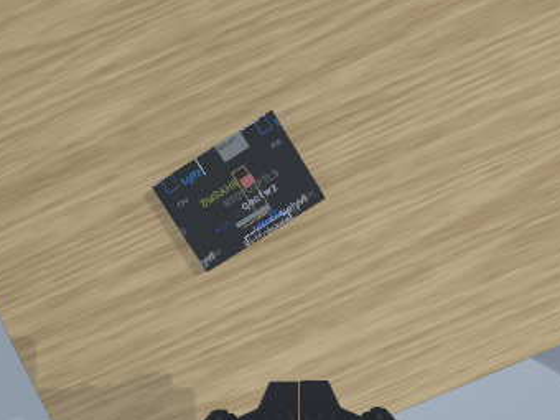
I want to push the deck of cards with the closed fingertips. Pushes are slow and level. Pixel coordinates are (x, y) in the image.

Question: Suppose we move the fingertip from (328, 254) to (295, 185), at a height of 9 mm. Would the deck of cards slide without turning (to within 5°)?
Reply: No.
